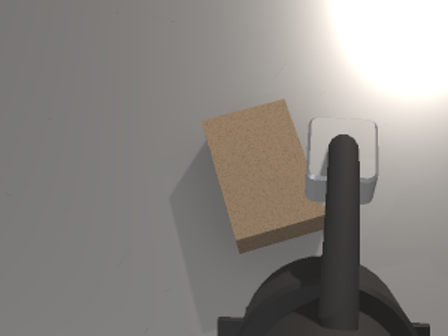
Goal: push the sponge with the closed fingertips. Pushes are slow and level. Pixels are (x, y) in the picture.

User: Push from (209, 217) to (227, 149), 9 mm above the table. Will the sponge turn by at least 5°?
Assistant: Yes.
